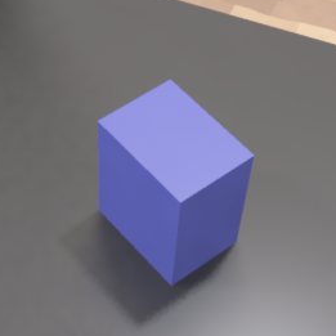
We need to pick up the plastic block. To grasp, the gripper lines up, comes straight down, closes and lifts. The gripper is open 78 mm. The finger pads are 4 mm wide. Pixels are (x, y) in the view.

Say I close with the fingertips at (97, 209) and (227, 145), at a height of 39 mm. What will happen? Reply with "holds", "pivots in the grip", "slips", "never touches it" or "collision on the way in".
holds
